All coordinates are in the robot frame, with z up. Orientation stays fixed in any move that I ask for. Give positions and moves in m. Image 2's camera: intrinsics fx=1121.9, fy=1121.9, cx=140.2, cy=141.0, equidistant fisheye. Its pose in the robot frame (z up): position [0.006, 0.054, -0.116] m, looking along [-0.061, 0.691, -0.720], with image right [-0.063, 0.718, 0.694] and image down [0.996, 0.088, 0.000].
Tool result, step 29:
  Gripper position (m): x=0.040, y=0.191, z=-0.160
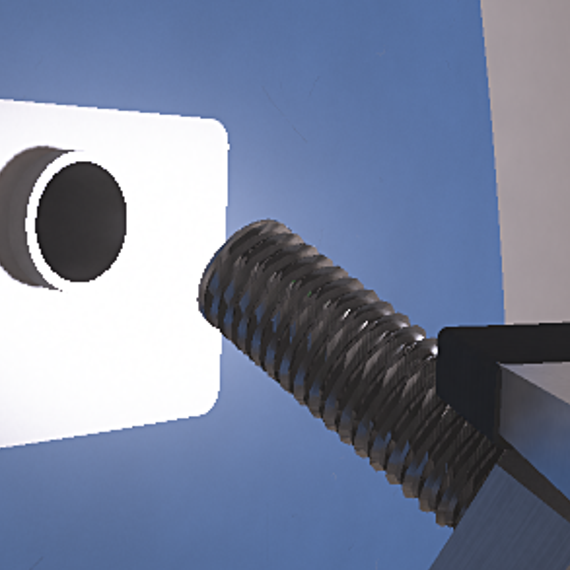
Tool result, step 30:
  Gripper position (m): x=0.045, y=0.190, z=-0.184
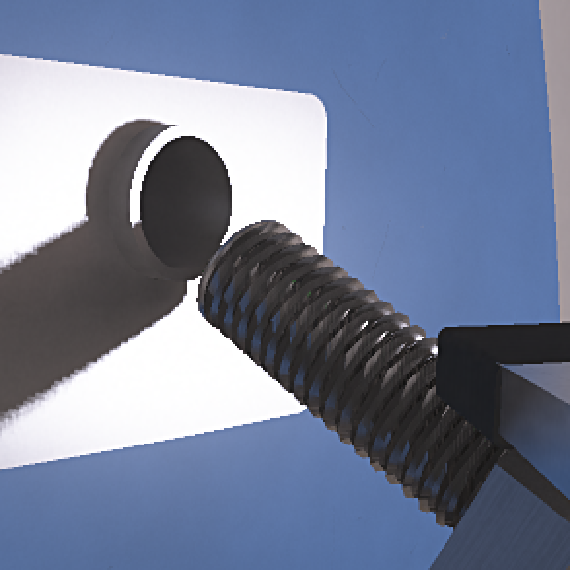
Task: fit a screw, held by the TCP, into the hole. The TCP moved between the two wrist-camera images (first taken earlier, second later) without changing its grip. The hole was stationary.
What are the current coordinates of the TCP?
x=0.045, y=0.190, z=-0.184
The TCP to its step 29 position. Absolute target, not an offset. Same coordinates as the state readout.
x=0.040, y=0.191, z=-0.160
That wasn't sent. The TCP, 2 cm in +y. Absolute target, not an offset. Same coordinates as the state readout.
x=0.045, y=0.210, z=-0.184
